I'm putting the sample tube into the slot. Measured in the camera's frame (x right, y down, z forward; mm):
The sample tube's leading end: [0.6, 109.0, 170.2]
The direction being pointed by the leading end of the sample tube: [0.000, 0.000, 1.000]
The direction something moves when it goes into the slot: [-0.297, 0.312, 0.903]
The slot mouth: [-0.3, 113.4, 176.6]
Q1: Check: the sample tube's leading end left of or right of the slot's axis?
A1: left

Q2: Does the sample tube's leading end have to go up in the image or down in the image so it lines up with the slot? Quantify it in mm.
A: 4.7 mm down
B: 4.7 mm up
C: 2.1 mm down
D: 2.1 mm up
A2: C

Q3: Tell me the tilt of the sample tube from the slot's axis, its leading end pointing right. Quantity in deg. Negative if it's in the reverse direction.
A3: 16

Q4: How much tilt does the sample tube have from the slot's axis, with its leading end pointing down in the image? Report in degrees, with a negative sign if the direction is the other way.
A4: -19
